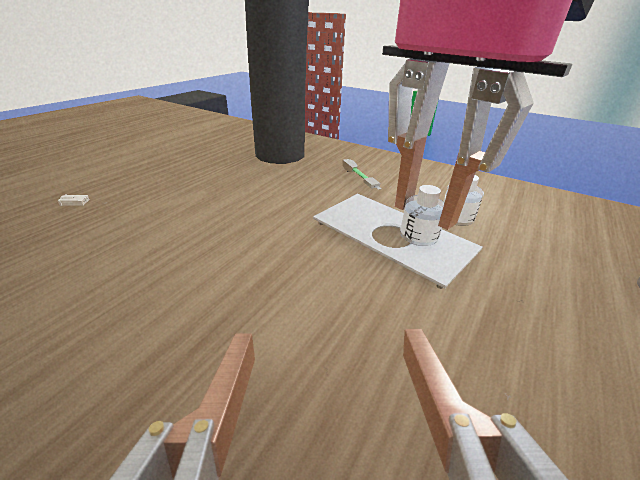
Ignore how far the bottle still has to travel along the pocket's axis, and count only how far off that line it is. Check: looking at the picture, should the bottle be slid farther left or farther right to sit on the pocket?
Farther left
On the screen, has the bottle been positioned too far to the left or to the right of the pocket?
It has been positioned too far to the right.
